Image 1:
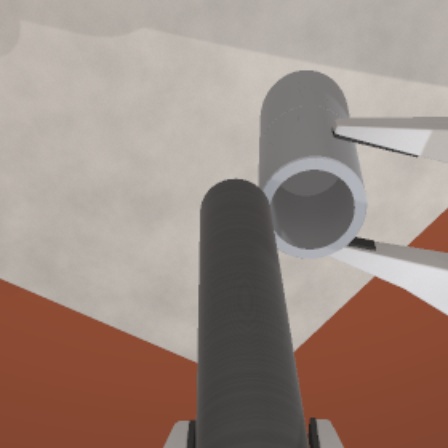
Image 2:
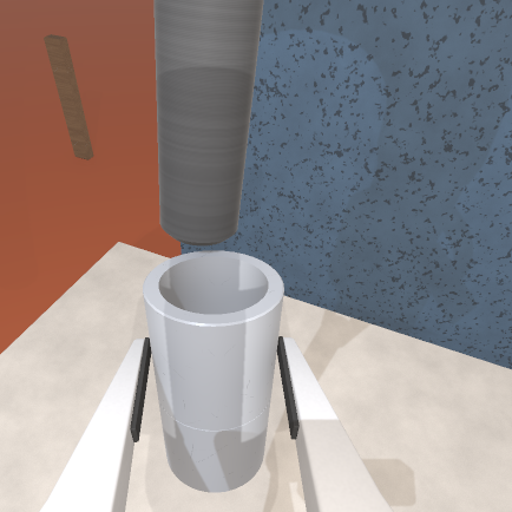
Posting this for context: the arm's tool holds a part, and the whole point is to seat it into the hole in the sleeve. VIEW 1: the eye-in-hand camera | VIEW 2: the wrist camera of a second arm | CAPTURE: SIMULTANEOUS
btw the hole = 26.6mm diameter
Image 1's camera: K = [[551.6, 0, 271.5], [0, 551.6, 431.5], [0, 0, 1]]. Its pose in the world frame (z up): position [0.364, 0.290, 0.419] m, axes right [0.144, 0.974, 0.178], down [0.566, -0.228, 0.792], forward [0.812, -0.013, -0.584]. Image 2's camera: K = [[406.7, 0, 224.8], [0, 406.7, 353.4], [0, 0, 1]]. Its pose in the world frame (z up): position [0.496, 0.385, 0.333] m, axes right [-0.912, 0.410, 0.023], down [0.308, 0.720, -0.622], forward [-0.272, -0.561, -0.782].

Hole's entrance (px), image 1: (312, 211)
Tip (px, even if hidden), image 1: (235, 211)
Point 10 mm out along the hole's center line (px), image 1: (313, 229)
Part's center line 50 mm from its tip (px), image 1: (242, 308)
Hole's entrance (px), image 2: (213, 282)
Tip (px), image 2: (198, 229)
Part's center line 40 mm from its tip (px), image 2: (206, 55)
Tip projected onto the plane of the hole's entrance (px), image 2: (199, 239)
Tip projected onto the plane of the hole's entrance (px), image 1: (235, 206)
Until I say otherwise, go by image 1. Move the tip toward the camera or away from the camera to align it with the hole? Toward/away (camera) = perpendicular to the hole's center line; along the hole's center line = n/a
Away
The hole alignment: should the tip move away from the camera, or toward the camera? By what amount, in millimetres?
Away, 2.1 mm
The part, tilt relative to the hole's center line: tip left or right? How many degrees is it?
Left, 4°
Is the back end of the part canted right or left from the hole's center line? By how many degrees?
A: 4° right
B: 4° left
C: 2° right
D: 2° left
A
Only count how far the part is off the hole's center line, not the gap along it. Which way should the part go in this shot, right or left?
It should go right.
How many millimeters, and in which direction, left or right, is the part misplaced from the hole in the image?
23.7 mm, left
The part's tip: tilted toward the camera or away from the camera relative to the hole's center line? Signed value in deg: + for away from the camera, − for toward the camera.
+3
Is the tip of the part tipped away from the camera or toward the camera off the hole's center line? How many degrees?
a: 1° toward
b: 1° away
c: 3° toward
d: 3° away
d
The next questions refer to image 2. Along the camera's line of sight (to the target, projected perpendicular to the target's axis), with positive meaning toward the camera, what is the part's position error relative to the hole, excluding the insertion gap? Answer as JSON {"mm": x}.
{"mm": -23.5}
